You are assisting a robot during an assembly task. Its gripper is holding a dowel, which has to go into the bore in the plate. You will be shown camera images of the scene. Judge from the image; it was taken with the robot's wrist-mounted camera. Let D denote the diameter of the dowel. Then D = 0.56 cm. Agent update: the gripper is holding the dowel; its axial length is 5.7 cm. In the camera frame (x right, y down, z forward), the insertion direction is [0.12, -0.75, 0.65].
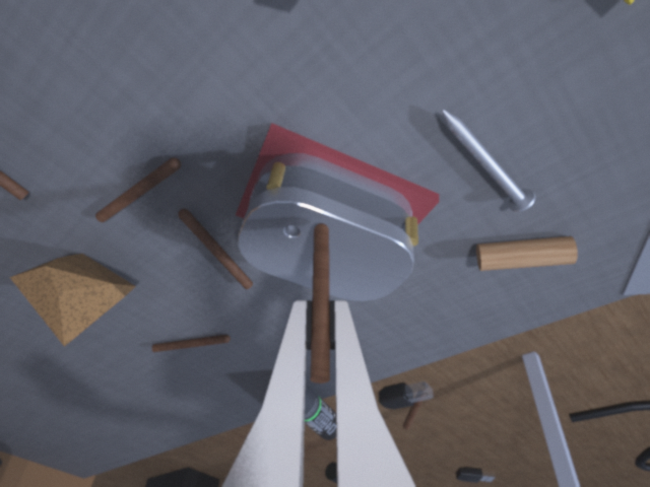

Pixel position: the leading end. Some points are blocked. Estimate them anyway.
(321, 225)
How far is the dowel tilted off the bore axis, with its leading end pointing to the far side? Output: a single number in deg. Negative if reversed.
-0.7
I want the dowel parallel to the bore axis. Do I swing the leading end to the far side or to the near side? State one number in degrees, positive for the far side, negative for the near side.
0.7
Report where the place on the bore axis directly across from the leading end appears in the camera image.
(291, 236)
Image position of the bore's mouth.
(292, 231)
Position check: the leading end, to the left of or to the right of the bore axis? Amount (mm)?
Right, 10.2 mm
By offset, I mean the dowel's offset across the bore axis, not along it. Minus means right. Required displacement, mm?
10.2 mm
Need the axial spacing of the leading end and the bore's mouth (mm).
2.4 mm
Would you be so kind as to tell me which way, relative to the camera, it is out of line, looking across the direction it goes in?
Toward the camera
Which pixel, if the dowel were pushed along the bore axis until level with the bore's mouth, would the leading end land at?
(322, 220)
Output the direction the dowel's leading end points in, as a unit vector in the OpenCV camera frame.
[0.01, -0.78, 0.63]
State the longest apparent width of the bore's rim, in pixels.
16 px
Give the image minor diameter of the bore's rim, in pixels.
11 px
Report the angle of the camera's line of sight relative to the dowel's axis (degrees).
48.3°
